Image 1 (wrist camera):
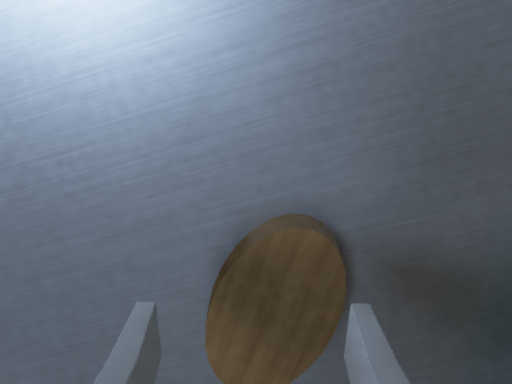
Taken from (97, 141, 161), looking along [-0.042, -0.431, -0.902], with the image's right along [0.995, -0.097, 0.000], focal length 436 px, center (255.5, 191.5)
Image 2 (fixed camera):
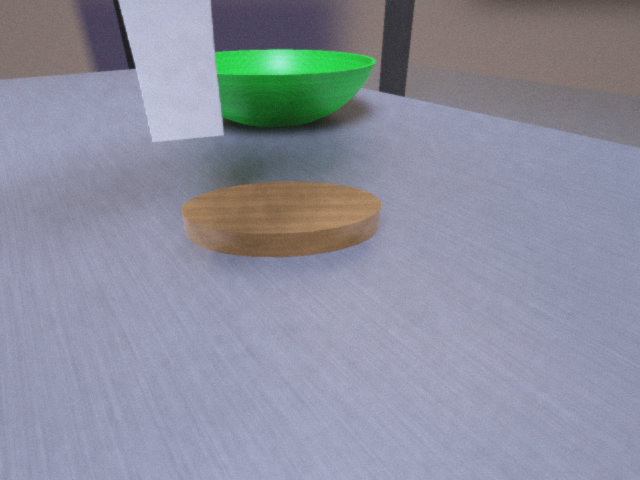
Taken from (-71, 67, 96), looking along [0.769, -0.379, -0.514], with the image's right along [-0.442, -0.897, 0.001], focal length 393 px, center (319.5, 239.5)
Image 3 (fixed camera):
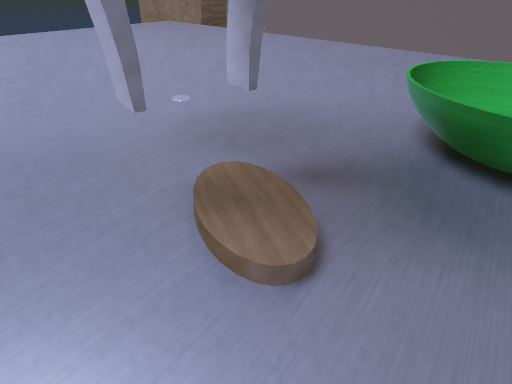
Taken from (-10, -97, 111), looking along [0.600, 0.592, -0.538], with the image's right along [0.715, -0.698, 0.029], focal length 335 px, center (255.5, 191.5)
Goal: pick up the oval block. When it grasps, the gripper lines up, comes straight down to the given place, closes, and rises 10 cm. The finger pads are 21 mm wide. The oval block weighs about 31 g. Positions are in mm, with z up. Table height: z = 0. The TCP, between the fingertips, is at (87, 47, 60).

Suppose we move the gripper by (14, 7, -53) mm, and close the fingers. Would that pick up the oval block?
No

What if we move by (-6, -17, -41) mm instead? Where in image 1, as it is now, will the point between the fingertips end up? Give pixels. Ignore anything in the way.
(243, 290)

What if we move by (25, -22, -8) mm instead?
(333, 356)

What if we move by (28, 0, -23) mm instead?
(334, 276)

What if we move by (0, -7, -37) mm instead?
(255, 274)

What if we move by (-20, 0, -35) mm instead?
(200, 267)
